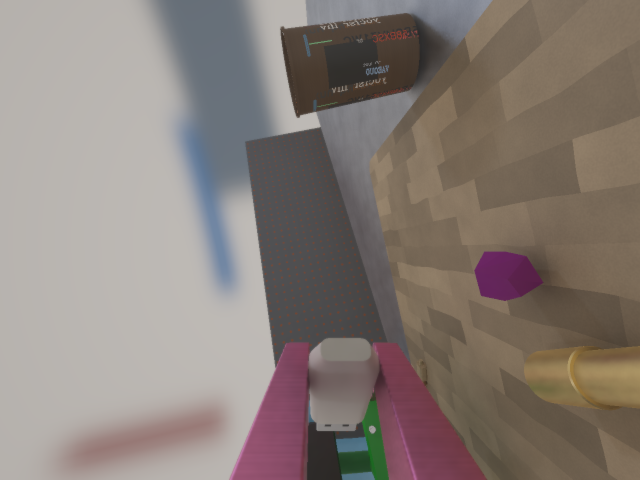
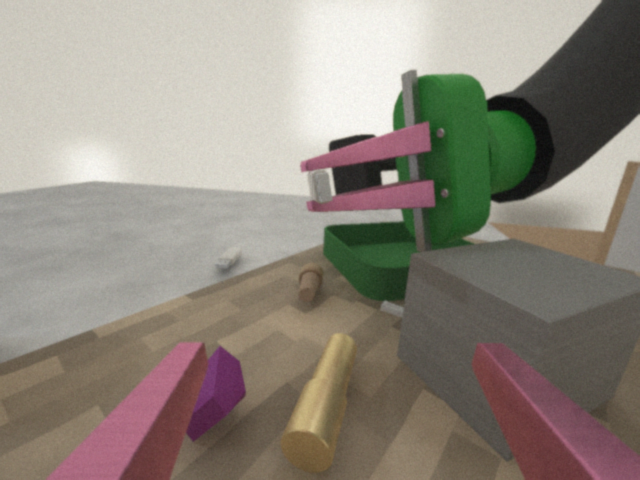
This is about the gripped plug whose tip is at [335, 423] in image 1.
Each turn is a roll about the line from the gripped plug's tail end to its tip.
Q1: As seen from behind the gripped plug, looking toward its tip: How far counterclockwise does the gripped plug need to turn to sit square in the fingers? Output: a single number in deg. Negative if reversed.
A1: 0

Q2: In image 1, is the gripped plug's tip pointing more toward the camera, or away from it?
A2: Away
